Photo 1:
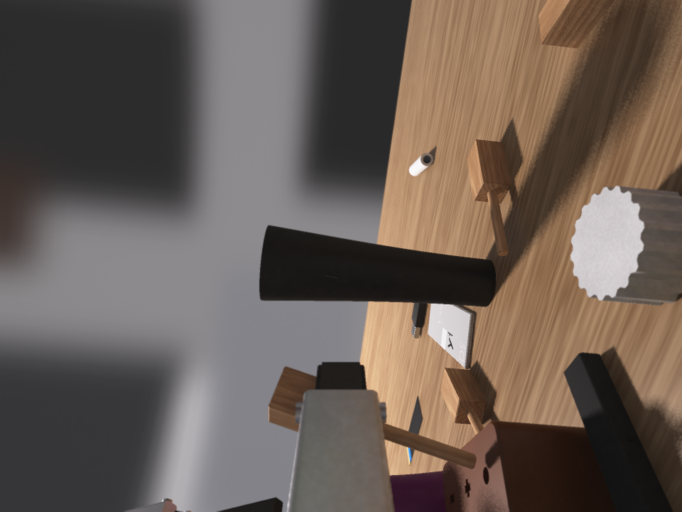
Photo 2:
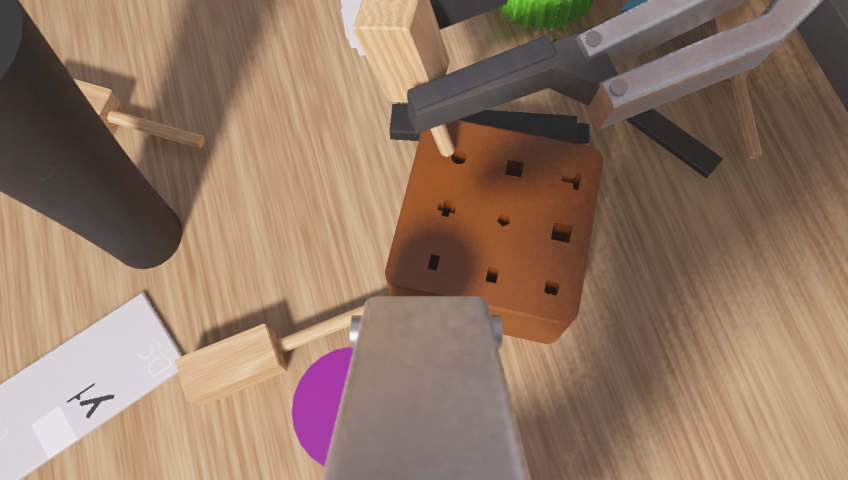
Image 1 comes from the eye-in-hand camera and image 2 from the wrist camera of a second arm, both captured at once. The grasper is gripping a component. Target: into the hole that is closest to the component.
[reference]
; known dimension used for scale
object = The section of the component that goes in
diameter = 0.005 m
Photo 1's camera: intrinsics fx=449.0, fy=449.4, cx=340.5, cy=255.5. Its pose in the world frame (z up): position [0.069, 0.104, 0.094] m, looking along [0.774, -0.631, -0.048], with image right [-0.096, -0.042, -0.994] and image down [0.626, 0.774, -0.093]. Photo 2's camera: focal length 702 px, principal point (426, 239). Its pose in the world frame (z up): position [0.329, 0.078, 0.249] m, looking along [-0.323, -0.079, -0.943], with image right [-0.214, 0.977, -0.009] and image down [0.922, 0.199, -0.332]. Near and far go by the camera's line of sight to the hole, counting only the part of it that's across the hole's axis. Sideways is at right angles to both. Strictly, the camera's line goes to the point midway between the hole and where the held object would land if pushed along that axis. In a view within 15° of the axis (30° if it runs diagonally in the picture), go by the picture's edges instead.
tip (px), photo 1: (473, 462)
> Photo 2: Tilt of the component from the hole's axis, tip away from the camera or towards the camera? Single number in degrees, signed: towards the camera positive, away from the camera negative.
4.1
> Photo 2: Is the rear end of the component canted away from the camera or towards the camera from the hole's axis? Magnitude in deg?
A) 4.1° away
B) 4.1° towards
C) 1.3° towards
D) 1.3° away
A
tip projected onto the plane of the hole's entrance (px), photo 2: (447, 155)
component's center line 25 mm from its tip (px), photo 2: (430, 108)
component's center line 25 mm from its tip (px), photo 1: (402, 437)
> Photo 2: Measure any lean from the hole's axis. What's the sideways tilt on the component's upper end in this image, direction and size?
Left, 13.5°
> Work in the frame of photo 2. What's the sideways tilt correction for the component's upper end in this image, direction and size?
Right, 13.5°
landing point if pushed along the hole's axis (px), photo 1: (484, 462)
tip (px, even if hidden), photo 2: (447, 150)
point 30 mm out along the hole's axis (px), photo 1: (395, 469)
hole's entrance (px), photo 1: (486, 475)
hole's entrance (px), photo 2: (458, 157)
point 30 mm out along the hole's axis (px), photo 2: (462, 112)
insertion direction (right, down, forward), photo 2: [0.01, 0.33, 0.94]
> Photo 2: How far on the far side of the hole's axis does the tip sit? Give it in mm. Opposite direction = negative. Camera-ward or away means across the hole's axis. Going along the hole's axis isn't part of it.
1
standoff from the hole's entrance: 3 mm
